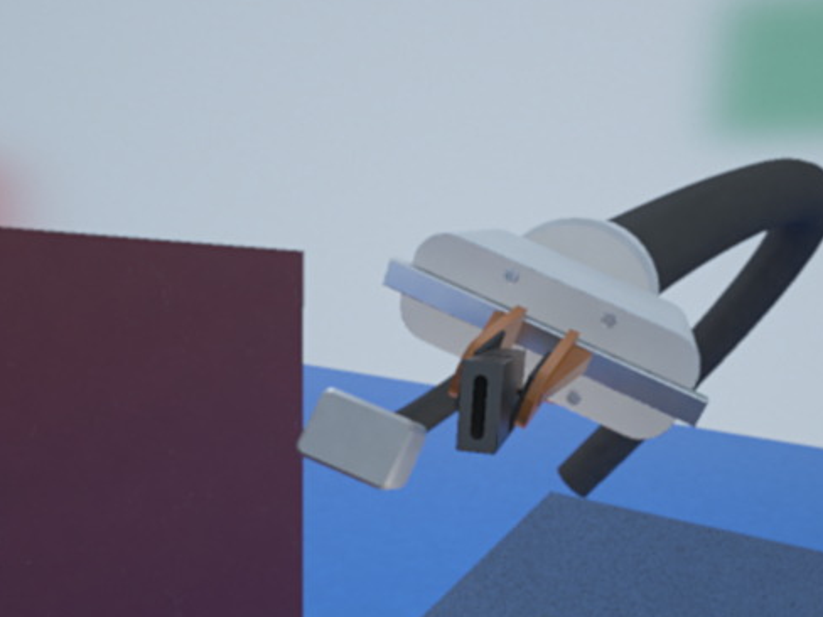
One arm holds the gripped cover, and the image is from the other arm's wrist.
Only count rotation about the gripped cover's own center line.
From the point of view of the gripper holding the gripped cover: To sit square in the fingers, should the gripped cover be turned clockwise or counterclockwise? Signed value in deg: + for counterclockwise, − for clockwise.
19
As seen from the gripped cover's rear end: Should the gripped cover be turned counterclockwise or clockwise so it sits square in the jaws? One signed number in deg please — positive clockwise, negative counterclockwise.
-19
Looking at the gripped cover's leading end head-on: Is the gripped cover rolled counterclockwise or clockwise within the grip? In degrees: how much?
19° counterclockwise
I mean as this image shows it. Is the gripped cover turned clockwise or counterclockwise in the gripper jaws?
Counterclockwise
